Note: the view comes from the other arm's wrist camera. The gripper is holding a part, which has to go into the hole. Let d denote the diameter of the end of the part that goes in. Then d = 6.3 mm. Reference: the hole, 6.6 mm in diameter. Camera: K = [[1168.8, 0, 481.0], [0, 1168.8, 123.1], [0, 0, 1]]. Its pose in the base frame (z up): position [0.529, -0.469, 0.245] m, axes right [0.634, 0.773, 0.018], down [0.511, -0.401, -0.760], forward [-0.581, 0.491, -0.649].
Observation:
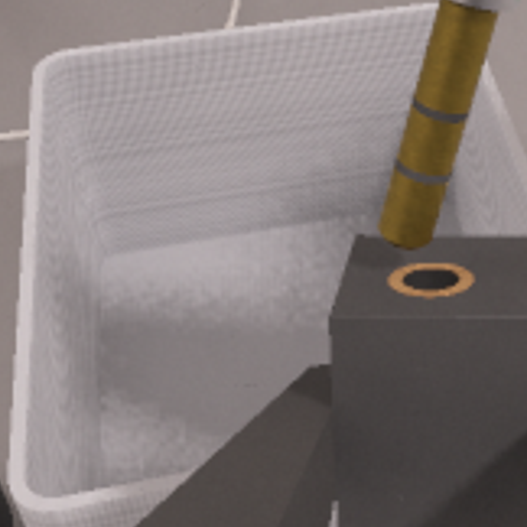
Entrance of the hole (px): (431, 279)
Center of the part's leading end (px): (402, 239)
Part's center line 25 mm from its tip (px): (460, 37)
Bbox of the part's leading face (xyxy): [383, 229, 421, 249]
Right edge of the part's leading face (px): (421, 243)
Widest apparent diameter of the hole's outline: 58 px
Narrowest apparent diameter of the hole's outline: 23 px
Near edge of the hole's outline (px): (431, 291)
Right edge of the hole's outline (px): (460, 278)
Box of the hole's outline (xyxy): [401, 268, 460, 291]
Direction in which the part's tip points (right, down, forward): [-0.27, 0.89, 0.38]
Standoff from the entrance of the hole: 4.2 mm
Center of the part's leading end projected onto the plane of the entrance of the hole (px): (403, 274)
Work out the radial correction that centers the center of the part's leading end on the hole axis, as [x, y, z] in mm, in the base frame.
[3.1, 1.6, 0.7]
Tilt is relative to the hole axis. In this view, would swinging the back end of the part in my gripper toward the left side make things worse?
No
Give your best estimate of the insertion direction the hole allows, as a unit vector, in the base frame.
[0.34, -0.25, -0.91]
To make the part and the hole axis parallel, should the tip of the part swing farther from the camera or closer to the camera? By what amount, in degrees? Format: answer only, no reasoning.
Closer, 8°
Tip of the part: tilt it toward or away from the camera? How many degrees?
Toward, 8°
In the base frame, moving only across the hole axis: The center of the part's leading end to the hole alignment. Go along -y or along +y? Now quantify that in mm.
+y, 1.6 mm
